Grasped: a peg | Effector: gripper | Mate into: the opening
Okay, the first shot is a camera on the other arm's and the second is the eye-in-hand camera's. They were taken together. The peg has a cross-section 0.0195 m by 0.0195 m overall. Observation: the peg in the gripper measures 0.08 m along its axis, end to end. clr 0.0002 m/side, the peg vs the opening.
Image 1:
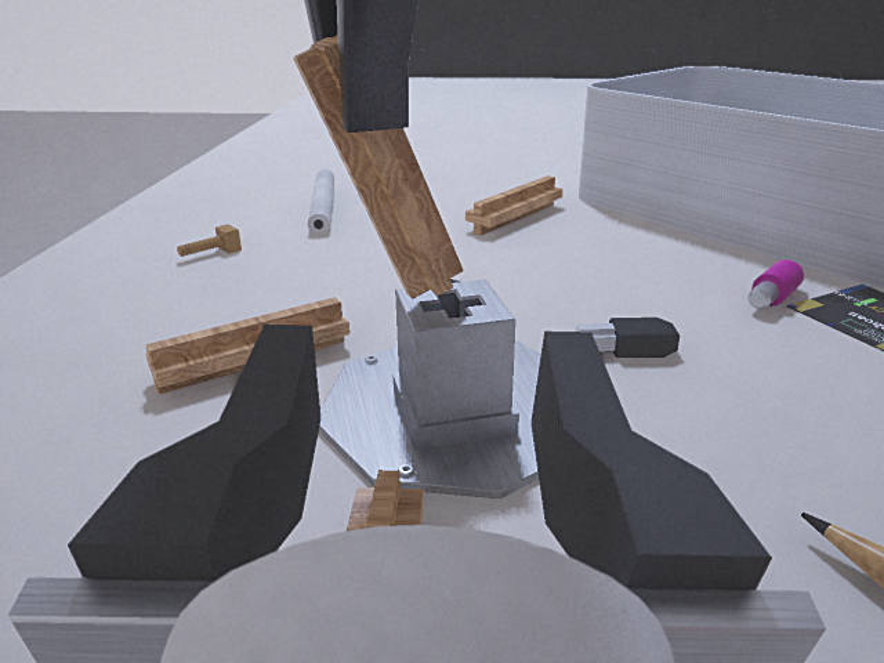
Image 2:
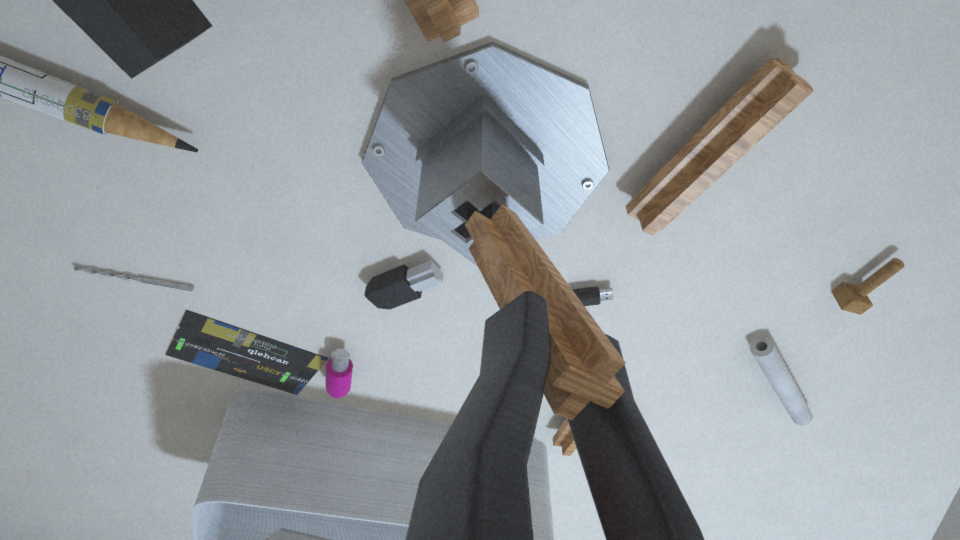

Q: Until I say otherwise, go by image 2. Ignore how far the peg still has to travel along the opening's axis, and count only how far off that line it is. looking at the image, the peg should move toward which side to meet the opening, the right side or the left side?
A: the left side

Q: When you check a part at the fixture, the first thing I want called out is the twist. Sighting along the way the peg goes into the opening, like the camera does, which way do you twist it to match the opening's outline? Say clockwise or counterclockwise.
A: clockwise

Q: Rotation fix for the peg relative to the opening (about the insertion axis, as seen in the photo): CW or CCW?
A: CW

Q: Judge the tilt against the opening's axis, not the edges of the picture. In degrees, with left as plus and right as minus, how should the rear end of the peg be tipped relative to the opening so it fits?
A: +16°

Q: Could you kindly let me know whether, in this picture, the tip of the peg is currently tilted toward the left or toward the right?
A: The tip is tilted toward the left.

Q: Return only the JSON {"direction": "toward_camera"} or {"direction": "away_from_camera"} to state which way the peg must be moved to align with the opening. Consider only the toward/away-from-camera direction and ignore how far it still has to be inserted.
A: {"direction": "away_from_camera"}

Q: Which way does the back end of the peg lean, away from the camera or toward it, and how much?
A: Toward the camera, 14 degrees.

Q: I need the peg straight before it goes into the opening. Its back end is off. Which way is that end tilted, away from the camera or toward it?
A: Toward the camera.

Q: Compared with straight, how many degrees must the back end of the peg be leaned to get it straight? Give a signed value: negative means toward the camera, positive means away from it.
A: +14°
